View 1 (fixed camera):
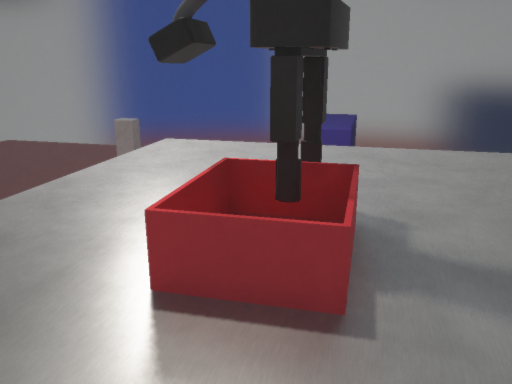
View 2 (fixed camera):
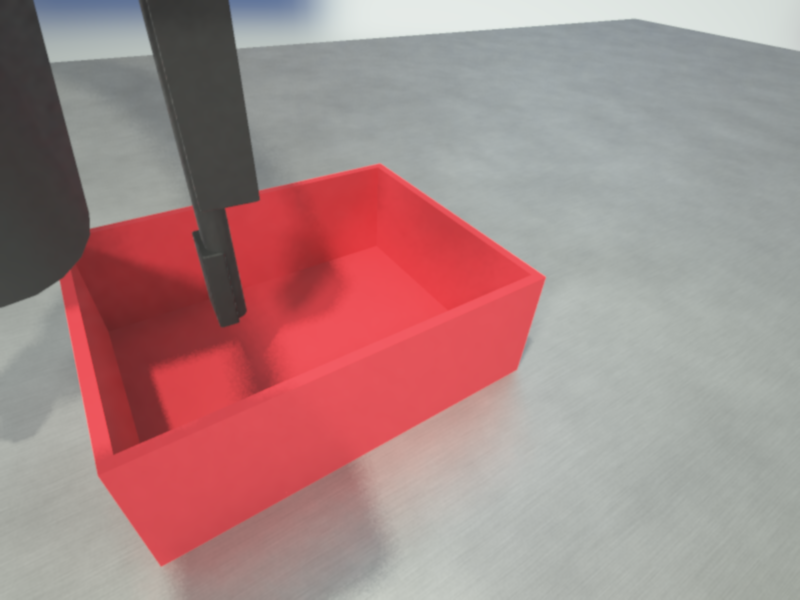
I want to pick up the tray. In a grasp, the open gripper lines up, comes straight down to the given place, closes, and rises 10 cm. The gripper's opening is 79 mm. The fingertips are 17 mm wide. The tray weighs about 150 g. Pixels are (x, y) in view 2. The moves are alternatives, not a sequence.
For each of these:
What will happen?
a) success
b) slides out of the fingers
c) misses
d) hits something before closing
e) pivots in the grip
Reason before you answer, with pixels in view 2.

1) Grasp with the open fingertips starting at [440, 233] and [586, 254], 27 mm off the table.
Way in: clear.
Between the pads: nothing. They close 11 mm to the side of it.
Answer: c

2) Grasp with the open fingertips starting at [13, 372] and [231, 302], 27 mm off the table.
Way in: clear.
The fingers overlap it by 27 mm from their tips.
Width at the pads: 3 mm
Once gripped, the pads press on it head-on.
Weight: about 150 g
Center of mass: [303, 321], 79 mm horizontally from the middle of where it's gripped
The pads can hold that.
Answer: a

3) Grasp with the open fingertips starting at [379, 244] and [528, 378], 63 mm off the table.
Way in: clear.
Between the pads: nothing. They close 9 mm short of it.
Answer: c

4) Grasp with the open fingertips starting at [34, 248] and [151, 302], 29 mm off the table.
Way in: clear.
The fingers overlap it by 25 mm from their tips.
Width at the pads: 13 mm
Once gripped, the pads press on it about 15° from head-on.
Weight: about 150 g
Center of mass: [303, 321], 91 mm horizontally from the middle of where it's gripped
The pads can hold that.
Answer: a
